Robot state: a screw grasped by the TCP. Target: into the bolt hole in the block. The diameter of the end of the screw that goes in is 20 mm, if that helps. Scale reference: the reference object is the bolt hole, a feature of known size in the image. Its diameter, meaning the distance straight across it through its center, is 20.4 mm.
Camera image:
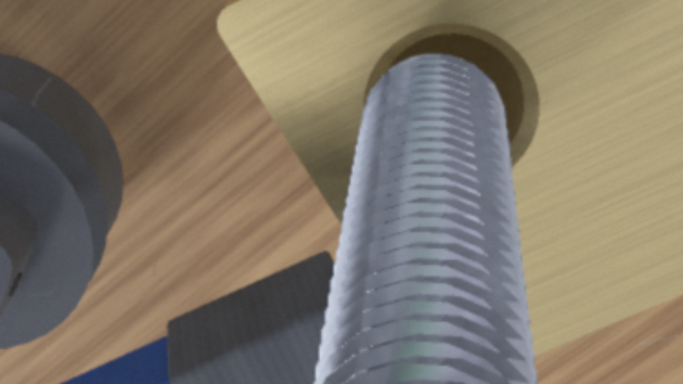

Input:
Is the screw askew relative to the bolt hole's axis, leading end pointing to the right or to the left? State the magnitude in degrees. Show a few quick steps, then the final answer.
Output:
Leading end at (434, 120)
50 mm back along its center line: (429, 300)
If it were straight, that would be at (427, 310)
The difference has a component of 1.9 px to the right
At about 9.96 px/mm, that's 1.9 / 9.96 = 0.2 mm
Its rear end leans asin(0.2 / 50) = 0° that way
Final answer: 0°
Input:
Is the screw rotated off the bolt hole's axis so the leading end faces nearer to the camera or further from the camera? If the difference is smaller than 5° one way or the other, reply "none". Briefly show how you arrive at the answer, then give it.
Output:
If it were straight, the screw would be seen about 22° from end-on
It's seen about 21° from end-on
Its rear end leans 22 - 21 = 1° nearer to the camera, so its leading end points further from the camera
Final answer: none
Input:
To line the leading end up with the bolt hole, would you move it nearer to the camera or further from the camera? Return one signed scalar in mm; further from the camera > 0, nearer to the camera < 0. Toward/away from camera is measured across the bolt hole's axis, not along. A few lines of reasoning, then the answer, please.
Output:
Leading end at (434, 120), bolt hole at (451, 110)
Gap along the axis ≈ 0.4 mm
Pushed straight in, it lands at (434, 119)
Its miss has a component of 9.3 px further from the camera
Scale that way ≈ 6.81 px/mm
Offset = 9.3 / 6.81 = 1.4 mm
Final answer: -1.4
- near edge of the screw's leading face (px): (435, 56)
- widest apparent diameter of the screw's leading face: 131 px
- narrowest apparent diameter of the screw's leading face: 123 px
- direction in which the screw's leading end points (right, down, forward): [0.00, -0.51, 0.86]
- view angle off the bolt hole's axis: 22°
